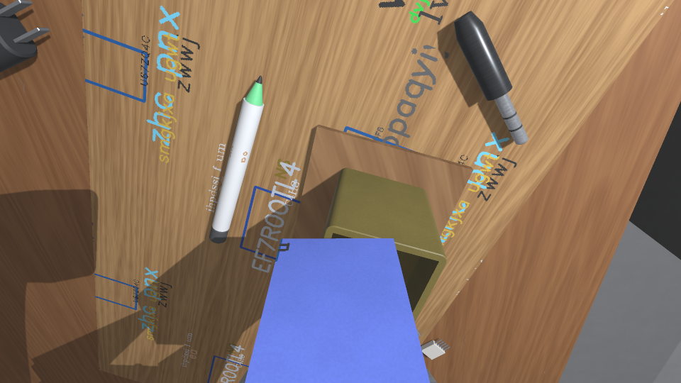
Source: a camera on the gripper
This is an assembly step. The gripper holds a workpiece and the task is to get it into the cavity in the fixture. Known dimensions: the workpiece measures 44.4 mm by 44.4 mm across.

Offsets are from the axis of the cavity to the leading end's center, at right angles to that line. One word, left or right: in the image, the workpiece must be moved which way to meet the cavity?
right
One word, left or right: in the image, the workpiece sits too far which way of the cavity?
left
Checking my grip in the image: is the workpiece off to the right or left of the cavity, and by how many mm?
Left, 14.6 mm
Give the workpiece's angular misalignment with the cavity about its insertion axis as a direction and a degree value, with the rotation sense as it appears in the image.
anticlockwise 13.9 deg
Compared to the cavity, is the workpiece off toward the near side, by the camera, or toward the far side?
Toward the near side, 6.3 mm.
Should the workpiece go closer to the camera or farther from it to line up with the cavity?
Farther
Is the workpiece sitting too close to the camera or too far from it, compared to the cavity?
Too close
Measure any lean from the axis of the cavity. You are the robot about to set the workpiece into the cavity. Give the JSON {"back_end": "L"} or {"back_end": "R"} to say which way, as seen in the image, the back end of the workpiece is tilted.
{"back_end": "R"}
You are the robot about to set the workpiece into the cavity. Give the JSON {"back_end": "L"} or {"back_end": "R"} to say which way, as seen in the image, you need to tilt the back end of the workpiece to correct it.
{"back_end": "L"}
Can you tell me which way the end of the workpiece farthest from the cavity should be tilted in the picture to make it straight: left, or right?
Left
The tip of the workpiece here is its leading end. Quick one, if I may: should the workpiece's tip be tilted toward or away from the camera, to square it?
Away
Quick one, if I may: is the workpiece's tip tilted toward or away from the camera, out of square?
Toward
